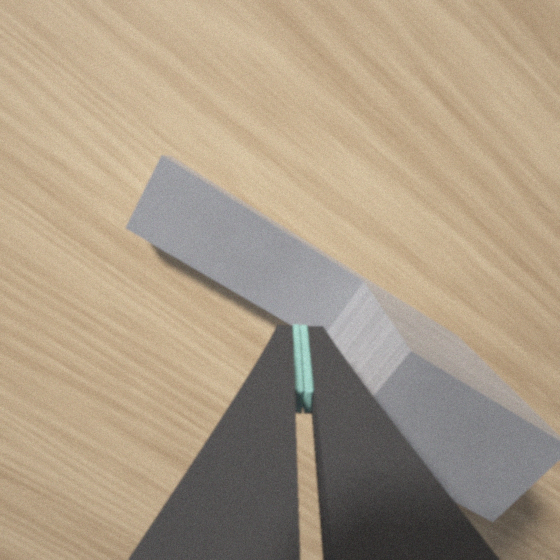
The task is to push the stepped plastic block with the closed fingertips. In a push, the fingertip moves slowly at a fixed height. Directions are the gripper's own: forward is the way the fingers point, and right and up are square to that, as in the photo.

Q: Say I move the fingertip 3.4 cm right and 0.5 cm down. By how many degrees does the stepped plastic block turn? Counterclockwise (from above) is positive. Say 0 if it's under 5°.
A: -11

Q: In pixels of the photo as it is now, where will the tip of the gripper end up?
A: (415, 352)

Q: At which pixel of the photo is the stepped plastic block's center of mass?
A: (374, 345)
